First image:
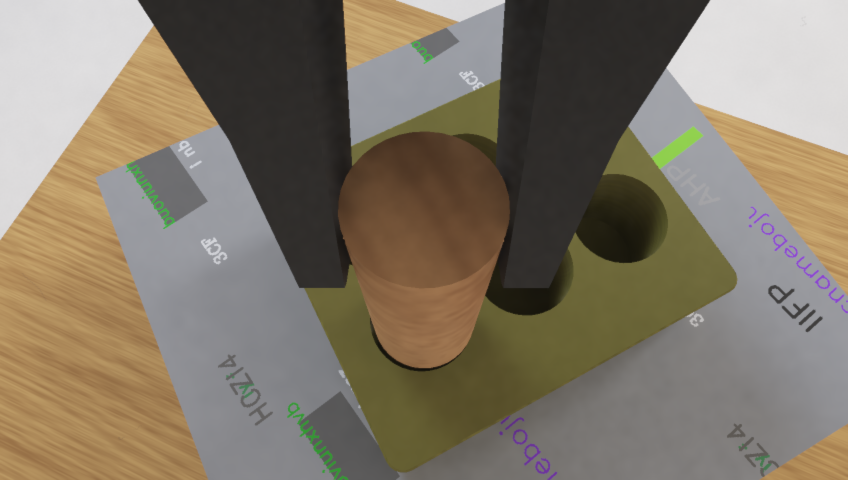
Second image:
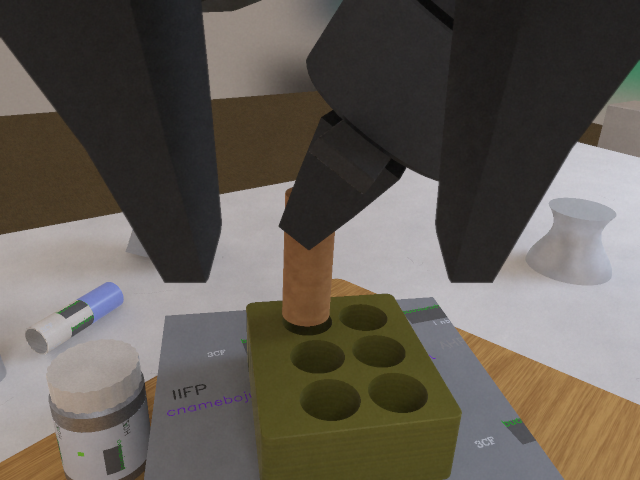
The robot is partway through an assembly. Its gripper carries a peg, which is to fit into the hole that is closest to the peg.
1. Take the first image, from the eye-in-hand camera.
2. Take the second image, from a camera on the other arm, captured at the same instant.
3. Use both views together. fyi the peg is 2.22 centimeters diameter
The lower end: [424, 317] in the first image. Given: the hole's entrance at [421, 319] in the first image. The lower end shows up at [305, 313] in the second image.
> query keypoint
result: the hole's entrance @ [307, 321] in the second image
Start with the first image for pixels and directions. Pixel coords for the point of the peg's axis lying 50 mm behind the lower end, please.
[424, 232]
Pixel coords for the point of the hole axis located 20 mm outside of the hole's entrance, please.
[421, 296]
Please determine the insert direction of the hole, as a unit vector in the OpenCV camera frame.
[-0.01, 0.35, 0.94]
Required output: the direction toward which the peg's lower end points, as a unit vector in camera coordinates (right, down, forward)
[0.00, 0.36, 0.93]
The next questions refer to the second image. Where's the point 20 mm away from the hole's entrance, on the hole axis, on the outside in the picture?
[308, 284]
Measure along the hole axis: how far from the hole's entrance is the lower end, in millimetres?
5 mm
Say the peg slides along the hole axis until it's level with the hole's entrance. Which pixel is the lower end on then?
[305, 321]
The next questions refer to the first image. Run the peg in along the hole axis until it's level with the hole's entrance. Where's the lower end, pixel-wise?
[423, 322]
